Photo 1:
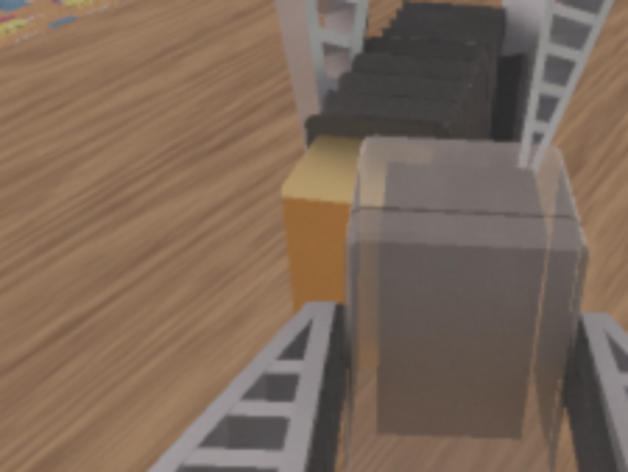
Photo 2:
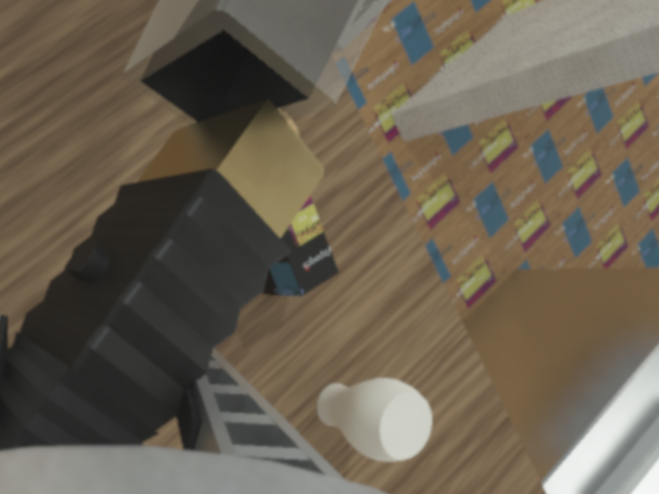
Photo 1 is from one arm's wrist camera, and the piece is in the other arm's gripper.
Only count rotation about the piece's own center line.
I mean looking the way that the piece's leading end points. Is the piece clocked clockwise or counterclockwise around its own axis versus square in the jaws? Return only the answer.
Clockwise

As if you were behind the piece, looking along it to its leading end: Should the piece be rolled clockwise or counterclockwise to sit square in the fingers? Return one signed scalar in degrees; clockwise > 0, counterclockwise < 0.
-24
